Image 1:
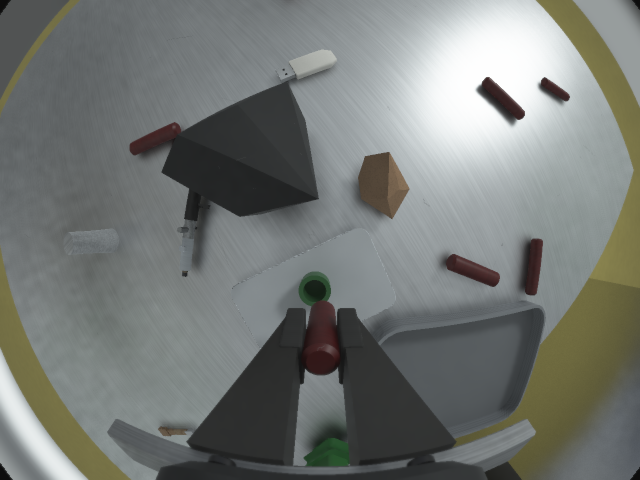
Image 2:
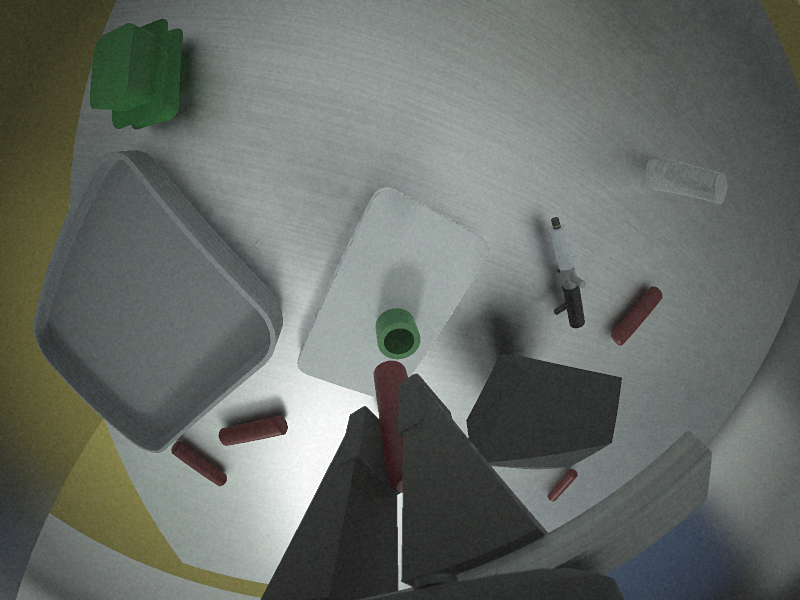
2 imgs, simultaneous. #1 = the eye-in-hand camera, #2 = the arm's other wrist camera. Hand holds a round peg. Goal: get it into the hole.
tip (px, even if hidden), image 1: (322, 311)
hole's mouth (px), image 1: (314, 291)
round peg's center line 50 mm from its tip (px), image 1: (320, 362)
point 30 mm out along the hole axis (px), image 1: (312, 307)
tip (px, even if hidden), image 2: (389, 371)
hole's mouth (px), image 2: (399, 341)
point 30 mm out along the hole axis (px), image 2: (410, 386)
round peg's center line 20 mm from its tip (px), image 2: (396, 407)
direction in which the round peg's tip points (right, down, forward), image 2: [-0.15, -0.41, 0.90]
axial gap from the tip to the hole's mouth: 22 mm
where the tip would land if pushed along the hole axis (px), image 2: (384, 340)
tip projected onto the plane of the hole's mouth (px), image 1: (322, 299)

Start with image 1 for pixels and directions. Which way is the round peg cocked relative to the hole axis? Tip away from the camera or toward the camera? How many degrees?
0 deg

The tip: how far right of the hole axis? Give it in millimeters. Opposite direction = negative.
5

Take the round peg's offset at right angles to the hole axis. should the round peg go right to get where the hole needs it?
no

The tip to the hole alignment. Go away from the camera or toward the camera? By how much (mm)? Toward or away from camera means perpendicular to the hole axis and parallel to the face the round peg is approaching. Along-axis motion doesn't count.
toward, 5 mm

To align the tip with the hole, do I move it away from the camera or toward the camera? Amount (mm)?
toward, 5 mm

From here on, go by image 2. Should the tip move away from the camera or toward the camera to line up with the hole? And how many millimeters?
away, 2 mm
